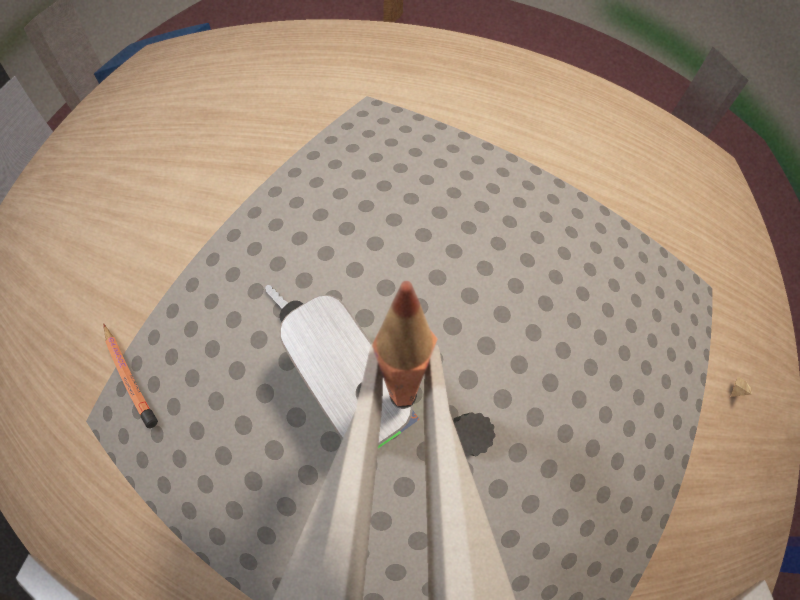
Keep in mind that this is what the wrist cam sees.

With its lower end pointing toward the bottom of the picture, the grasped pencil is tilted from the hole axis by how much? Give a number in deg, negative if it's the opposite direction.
-1
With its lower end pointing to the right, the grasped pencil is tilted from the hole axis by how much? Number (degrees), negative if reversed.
2
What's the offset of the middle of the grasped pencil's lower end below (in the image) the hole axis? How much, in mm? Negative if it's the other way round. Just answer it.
2.4
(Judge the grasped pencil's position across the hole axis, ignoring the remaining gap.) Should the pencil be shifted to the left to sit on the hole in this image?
Yes
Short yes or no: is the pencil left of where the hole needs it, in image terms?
No
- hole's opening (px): (369, 393)
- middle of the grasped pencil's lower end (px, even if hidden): (403, 396)
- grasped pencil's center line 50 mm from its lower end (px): (403, 377)
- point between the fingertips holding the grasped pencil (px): (404, 364)
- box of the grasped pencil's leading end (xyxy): [392, 386, 413, 406]
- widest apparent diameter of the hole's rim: 28 px
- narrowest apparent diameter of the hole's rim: 27 px
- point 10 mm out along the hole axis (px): (367, 390)
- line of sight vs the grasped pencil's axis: 6°
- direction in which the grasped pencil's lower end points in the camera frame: [0.01, 0.39, 0.92]
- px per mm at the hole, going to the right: 2.3
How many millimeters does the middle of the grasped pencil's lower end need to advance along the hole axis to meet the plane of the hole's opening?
Can't tell exactly from nearly end-on: probably 4 to 20 mm. A look from the side would settle it.
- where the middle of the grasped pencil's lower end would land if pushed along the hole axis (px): (402, 398)
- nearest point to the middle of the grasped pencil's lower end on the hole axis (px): (367, 390)
